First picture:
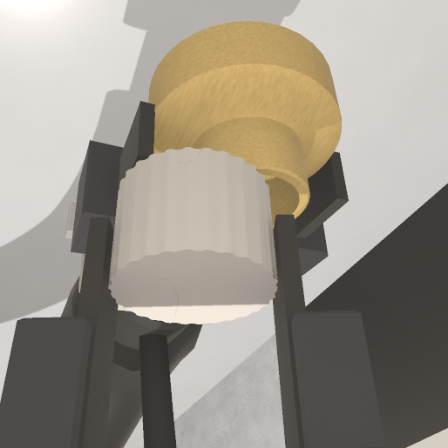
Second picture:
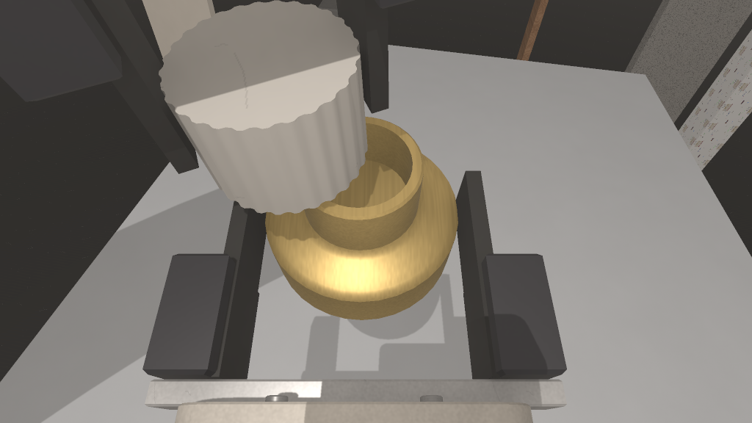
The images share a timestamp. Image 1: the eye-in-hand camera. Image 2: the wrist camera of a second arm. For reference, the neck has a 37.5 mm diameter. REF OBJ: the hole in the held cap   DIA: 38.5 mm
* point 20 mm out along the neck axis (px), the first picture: (256, 260)
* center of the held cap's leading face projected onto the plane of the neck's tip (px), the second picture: (292, 156)
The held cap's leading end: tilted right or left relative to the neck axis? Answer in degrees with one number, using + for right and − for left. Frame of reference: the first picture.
1
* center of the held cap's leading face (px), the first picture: (194, 199)
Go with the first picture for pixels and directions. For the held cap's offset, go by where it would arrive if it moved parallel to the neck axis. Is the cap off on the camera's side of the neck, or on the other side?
the camera's side
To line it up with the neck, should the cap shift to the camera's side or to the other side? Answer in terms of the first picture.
the other side
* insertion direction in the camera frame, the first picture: [-0.06, -0.87, 0.48]
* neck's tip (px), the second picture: (359, 162)
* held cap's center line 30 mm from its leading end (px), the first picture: (194, 290)
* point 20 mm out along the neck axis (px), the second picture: (356, 111)
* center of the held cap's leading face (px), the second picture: (290, 149)
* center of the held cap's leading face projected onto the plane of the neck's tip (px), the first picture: (194, 189)
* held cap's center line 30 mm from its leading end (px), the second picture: (261, 58)
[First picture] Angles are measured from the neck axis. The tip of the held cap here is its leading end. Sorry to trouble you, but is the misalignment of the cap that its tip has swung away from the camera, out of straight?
Yes
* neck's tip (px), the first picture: (250, 204)
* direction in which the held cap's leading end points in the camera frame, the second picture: [0.04, 0.54, 0.84]
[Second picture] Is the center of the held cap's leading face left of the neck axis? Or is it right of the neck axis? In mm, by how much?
left, 18.7 mm
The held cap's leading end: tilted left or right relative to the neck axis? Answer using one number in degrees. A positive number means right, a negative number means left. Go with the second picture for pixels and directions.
2
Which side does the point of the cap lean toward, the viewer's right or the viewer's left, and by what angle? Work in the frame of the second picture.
The viewer's right, 2°
